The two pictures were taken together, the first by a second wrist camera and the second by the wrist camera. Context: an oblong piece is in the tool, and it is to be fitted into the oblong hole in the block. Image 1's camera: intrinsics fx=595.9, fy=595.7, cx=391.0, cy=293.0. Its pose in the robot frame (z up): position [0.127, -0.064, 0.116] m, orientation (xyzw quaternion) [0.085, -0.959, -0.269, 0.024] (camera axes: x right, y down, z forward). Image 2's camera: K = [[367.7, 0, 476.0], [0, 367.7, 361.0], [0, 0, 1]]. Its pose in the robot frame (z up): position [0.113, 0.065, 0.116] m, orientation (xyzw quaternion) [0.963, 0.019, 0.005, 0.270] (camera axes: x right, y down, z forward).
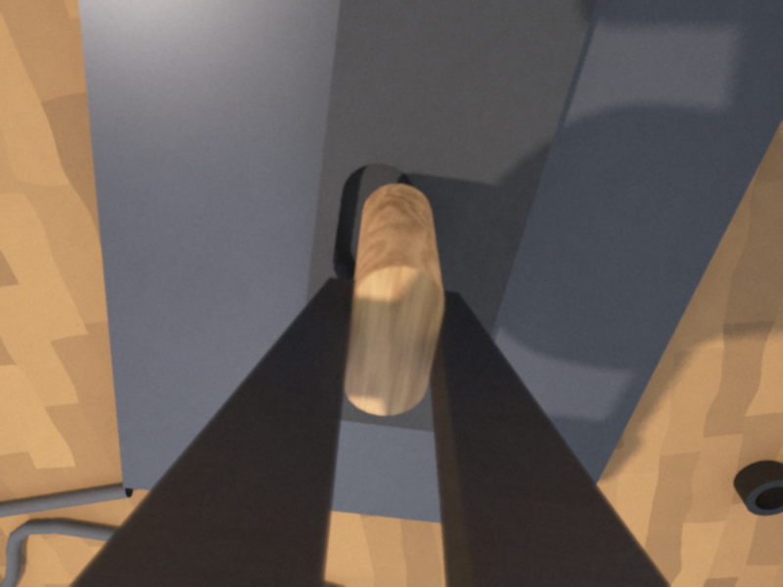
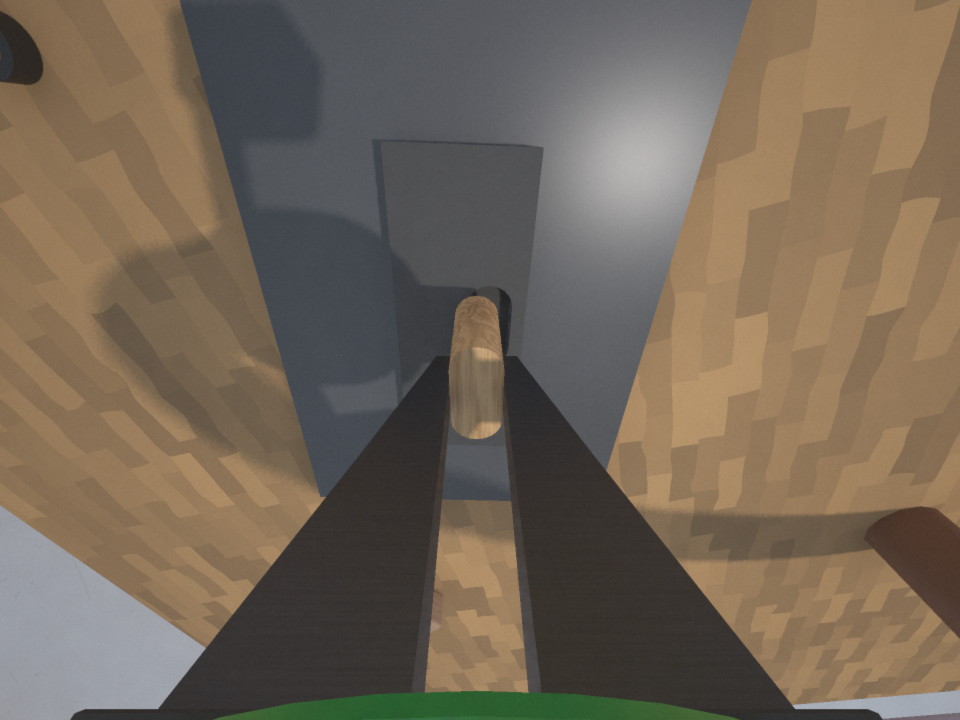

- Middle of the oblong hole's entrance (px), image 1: (372, 232)
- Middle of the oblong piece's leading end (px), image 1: (391, 250)
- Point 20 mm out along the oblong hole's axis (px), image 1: (370, 271)
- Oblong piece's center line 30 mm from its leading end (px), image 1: (391, 321)
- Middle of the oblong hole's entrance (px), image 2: (488, 328)
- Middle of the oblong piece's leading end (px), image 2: (476, 337)
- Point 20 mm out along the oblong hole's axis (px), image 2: (489, 353)
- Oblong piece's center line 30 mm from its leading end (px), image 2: (476, 381)
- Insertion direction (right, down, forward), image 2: [0.00, -0.52, 0.85]
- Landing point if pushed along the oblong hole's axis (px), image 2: (476, 327)
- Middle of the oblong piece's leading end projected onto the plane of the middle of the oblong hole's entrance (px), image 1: (391, 235)

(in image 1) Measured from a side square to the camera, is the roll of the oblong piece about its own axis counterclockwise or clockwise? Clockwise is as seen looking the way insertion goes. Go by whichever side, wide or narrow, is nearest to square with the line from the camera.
Clockwise

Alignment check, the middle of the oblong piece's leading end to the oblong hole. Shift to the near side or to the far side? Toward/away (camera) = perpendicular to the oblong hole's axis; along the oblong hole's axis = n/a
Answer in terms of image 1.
Near side

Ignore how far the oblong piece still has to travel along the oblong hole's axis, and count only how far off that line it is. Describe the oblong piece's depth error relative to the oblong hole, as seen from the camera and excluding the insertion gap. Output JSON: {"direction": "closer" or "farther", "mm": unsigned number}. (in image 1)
{"direction": "farther", "mm": 0.7}

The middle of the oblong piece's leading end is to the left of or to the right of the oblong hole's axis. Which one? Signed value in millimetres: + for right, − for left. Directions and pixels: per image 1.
4.7

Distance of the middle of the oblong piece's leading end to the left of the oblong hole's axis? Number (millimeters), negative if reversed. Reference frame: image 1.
-4.7

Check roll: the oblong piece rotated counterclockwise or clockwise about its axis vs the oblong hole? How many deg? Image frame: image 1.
Counterclockwise, 2°

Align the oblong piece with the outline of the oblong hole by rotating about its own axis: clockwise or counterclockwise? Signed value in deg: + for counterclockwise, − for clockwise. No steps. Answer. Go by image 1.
-2
